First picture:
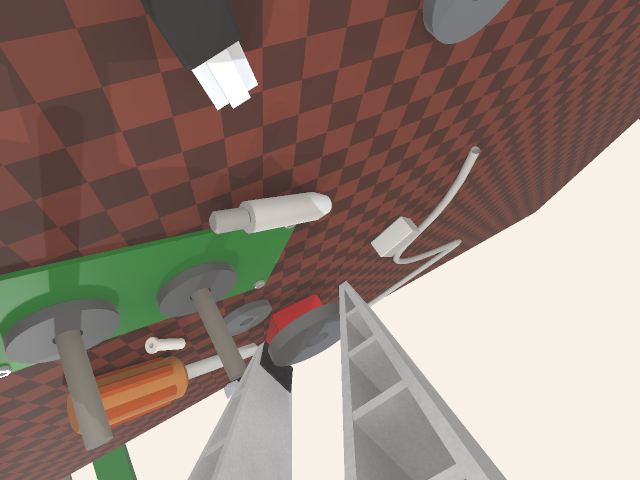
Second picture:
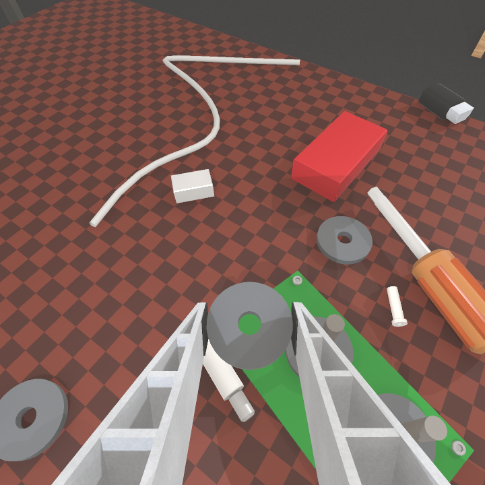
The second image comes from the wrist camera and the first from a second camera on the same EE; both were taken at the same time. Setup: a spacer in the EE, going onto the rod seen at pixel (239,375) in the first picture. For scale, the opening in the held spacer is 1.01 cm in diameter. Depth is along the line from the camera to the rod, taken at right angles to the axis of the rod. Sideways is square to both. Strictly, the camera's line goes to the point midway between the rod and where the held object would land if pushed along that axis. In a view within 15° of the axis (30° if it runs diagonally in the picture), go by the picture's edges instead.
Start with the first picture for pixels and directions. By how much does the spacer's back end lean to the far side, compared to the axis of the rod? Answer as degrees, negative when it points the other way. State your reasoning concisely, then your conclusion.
If it were straight, the spacer would be seen about 79° from end-on
It's seen about 72° from end-on
Its back end leans 79 - 72 = 7° to the near side, so its leading end points to the far side
Final answer: -7
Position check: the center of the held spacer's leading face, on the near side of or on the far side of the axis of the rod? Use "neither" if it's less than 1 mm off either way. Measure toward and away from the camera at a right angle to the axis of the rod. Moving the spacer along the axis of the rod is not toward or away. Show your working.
The first picture: leading end at x=311, y=328, rod at x=239, y=375
The second picture: leading end at x=249, y=325, rod at x=335, y=323
Let g be the gap along the axis, d the offset away from the first picture's camera, and s the offset to the right in the first picture
s ≈ 33.5 mm
In the first picture it looks -1.9 mm out along the axis: 0.98 g + 0.19 d - 0.02 s = -1.9
In the second picture it looks -21.6 mm out along the axis: 0.41 g + 0.9 d - 0.15 s = -21.6
Solving: g = 2.5 mm, d = -19.6 mm
Final answer: near side
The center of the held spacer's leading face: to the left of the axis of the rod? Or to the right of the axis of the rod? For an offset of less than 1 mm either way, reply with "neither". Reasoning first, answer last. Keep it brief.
Leading end at x=311, y=328, rod at x=239, y=375
Gap along the axis ≈ 2.4 mm
Pushed straight on, it lands at x=308, y=323
Its miss has a component of 85.1 px right
Scale that way ≈ 2.54 px/mm
Offset = 85.1 / 2.54 = 33.5 mm
Final answer: right
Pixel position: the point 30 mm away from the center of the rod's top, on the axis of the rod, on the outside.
x=273, y=445
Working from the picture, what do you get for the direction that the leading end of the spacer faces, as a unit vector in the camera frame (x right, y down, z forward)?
[-0.47, -0.74, 0.49]
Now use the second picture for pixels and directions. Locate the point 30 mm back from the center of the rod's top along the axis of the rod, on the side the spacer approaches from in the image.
x=352, y=295
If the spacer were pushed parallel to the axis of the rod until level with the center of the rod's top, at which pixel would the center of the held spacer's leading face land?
x=249, y=327
